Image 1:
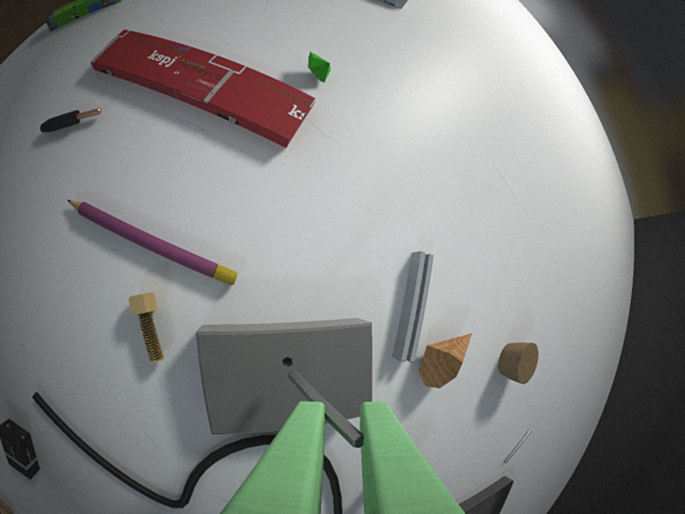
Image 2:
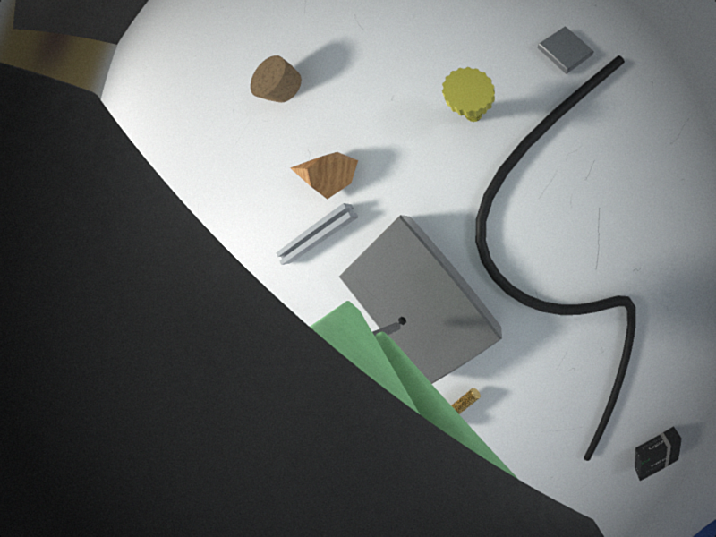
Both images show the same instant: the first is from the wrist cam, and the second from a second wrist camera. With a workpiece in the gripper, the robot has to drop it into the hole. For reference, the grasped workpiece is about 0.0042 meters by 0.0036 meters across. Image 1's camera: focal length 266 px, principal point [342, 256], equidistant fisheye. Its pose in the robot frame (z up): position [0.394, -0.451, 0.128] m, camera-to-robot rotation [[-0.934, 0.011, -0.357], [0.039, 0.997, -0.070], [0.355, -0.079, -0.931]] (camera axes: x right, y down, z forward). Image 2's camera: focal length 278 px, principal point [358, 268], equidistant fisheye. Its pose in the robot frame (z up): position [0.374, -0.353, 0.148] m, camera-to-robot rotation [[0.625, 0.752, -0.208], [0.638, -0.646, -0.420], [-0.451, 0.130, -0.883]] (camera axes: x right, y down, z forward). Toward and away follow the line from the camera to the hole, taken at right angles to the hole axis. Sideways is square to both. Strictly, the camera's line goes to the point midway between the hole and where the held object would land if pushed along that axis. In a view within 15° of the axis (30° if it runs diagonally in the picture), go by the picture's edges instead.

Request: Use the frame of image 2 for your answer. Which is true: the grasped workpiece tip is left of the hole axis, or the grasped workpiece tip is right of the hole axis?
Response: Right

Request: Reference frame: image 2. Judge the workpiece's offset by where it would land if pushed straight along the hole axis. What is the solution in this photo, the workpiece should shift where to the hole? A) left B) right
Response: A

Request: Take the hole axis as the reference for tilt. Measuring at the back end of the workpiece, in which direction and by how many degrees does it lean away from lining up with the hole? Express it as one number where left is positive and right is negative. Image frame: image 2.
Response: +3°

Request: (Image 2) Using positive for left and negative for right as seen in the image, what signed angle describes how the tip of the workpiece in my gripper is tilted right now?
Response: -3°

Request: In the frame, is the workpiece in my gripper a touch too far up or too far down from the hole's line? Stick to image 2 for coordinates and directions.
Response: up

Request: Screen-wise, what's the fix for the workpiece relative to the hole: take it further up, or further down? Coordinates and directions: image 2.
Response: Take it further down on the screen.

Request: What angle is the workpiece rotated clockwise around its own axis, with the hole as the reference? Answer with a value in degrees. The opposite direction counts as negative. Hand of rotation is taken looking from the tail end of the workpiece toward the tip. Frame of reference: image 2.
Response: +3

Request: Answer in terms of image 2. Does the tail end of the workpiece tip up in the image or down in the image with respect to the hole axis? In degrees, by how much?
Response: 9° up

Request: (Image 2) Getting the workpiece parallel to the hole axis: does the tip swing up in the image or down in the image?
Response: Up
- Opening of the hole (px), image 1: [287, 362]
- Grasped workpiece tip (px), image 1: [292, 374]
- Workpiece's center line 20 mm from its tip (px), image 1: [313, 396]
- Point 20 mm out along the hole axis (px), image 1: [296, 378]
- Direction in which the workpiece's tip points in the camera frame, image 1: [-0.49, 0.01, 0.87]
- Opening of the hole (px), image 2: [402, 320]
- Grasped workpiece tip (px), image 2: [397, 326]
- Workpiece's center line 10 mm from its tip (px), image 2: [388, 330]
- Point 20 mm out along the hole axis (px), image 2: [388, 334]
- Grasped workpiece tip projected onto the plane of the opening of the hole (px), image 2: [404, 319]
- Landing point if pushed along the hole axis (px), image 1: [287, 365]

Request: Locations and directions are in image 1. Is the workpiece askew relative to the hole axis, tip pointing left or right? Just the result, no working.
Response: Left

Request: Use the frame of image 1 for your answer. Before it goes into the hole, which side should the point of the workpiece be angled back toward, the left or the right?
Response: It should be angled back toward the right.
